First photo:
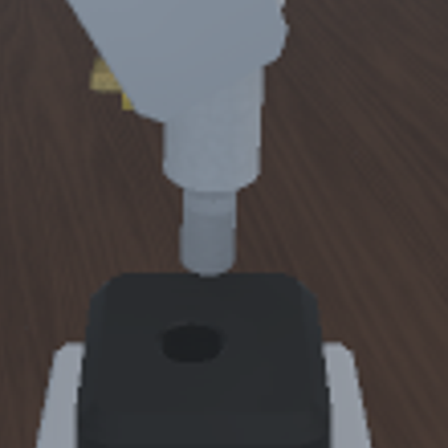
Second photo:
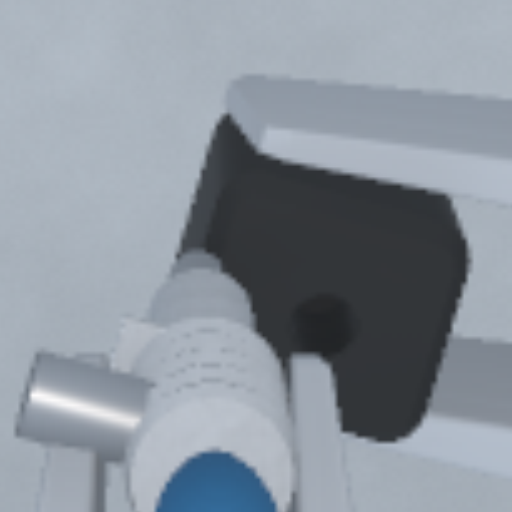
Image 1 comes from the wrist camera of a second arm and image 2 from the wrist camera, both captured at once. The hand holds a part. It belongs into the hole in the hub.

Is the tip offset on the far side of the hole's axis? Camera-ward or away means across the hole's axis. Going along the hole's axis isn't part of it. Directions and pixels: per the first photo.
Yes
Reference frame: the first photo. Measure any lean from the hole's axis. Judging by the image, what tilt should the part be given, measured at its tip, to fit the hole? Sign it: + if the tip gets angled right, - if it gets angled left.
2°
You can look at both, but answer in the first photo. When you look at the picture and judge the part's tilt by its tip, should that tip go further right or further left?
The tip should go further right.
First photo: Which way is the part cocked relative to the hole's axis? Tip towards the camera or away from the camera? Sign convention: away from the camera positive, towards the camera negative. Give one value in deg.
1
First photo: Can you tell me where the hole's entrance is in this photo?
[191, 340]
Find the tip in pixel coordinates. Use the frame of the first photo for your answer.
[207, 260]
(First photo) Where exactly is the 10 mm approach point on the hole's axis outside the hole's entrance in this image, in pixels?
[191, 201]
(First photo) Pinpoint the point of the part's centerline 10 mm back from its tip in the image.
[212, 133]
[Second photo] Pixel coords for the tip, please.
[196, 277]
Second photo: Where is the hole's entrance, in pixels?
[323, 327]
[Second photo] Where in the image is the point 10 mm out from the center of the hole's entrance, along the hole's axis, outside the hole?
[335, 396]
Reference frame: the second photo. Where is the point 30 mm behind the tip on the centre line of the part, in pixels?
[213, 495]
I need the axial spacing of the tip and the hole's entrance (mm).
0 mm
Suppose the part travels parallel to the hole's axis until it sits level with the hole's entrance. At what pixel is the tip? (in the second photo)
[196, 276]
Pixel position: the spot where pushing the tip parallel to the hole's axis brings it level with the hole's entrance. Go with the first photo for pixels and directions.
[207, 263]
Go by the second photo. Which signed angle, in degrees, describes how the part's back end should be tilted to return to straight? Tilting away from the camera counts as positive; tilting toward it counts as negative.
+2°
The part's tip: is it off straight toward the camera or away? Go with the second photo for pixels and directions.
Away, by 2°.
